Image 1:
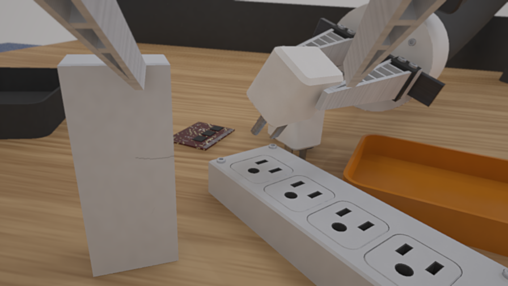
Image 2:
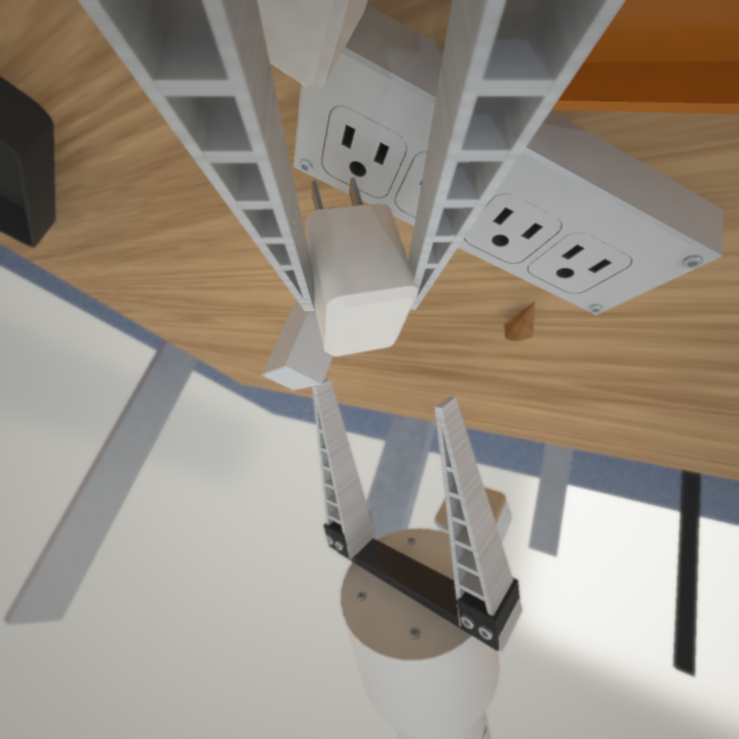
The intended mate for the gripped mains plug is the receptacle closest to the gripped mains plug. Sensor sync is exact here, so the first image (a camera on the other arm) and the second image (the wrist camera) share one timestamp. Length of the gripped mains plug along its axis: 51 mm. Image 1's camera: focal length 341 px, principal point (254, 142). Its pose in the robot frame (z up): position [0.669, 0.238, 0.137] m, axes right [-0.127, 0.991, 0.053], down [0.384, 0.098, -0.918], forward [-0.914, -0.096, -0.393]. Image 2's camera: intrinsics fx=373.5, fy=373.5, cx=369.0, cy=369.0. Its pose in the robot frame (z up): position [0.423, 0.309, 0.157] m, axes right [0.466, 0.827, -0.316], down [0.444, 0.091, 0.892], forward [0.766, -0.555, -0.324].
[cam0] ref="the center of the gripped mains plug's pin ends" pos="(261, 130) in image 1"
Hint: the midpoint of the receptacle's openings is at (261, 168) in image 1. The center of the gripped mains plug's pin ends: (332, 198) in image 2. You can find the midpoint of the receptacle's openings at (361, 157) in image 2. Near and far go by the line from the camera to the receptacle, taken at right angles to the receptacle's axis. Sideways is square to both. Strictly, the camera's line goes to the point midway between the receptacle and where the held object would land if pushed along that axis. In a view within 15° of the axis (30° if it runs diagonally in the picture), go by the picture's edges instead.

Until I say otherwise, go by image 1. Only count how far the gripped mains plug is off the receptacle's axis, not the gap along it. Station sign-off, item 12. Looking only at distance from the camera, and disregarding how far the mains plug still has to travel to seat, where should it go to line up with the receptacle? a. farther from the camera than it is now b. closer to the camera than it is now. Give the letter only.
b
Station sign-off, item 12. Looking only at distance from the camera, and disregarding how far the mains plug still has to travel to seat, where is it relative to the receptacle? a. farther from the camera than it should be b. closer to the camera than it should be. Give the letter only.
a
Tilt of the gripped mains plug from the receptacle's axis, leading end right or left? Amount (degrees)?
26 degrees left
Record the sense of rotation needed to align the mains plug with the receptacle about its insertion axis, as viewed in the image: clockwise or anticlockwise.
clockwise
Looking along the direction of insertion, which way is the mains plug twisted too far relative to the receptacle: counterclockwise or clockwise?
counterclockwise
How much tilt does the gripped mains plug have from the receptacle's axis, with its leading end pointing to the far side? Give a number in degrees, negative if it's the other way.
+20
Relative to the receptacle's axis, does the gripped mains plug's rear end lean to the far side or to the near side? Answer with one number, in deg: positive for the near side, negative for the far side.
+20
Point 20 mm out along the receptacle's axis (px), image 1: (263, 136)
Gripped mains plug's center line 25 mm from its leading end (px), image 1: (284, 99)
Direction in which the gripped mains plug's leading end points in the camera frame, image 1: [-0.47, 0.62, 0.63]
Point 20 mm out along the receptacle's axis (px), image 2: (342, 197)
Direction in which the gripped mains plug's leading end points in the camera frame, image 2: [-0.25, -0.91, 0.32]
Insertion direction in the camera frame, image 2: [0.32, -0.89, 0.32]
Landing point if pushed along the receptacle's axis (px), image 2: (353, 152)
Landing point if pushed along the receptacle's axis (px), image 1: (258, 166)
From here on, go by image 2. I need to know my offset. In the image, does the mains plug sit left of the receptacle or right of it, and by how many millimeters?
Left of it, 3.1 mm
